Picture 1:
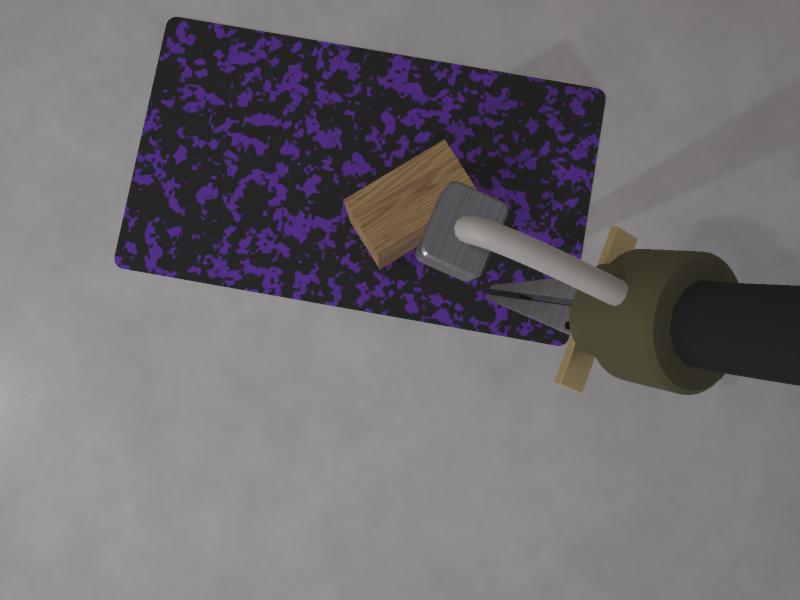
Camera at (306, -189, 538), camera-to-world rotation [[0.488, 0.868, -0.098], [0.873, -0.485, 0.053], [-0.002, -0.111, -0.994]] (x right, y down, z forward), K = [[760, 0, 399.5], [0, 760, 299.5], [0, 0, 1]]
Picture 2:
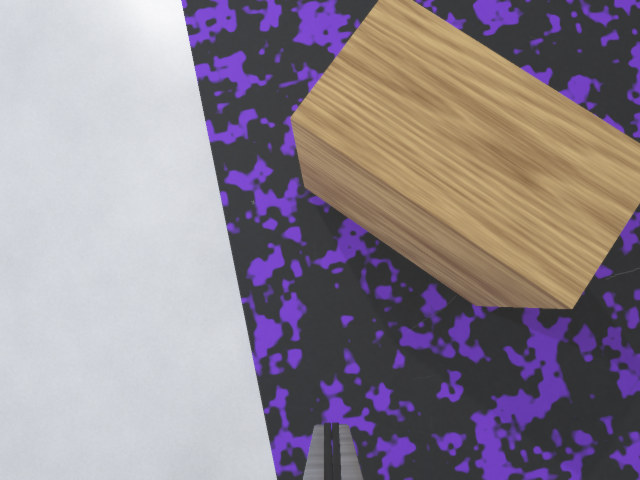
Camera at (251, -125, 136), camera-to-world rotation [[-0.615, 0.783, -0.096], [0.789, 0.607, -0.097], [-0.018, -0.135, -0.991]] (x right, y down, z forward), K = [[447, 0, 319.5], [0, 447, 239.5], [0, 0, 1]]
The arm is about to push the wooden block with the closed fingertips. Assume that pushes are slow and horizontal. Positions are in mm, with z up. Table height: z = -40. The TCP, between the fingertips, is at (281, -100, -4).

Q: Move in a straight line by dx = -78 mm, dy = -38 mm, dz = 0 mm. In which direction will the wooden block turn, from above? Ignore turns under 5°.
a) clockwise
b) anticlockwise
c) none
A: a

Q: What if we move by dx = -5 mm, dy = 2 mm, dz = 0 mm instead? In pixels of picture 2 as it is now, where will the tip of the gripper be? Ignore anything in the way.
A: (347, 426)
